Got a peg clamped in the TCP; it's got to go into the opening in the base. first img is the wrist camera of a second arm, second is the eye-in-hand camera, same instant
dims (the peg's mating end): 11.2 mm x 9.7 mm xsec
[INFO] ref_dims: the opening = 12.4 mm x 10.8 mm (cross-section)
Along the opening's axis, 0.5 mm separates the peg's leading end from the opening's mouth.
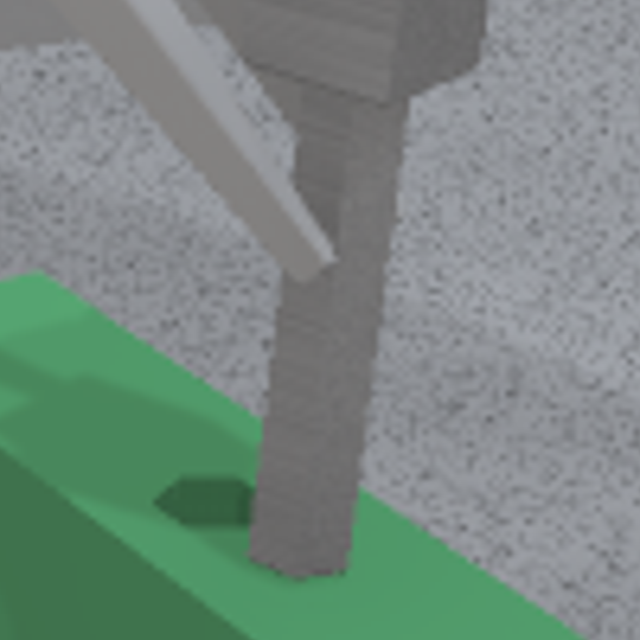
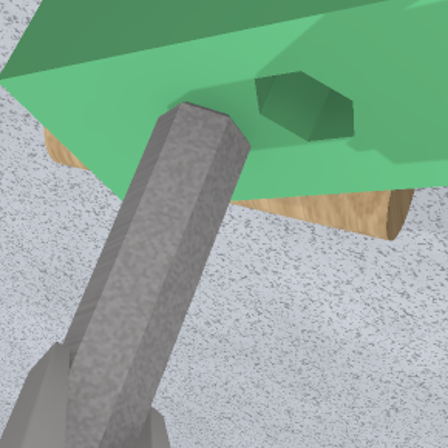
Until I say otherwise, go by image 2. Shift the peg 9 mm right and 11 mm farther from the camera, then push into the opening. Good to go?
No. That move goes the wrong way. Swing the peg's back end 3° left and 3° closer to the camera, pivoting on its tip. Turn it 20° clockwise, as seen from its back end. Shift the peg 9 mm right and 11 mm closer to the camera. Then guide it straight in.
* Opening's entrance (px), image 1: [213, 503]
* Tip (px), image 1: [298, 557]
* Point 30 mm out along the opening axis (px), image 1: [226, 229]
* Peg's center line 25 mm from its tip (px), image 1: [328, 322]
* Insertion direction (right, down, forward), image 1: [0.01, 0.88, 0.48]
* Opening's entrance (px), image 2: [304, 107]
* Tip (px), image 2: [206, 126]
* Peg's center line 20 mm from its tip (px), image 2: [145, 278]
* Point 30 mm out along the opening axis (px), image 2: [198, 350]
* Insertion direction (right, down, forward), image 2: [0.40, -0.83, 0.39]
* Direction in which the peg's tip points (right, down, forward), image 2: [0.36, -0.87, 0.35]
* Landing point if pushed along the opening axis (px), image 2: [208, 123]
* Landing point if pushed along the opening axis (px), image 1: [298, 561]
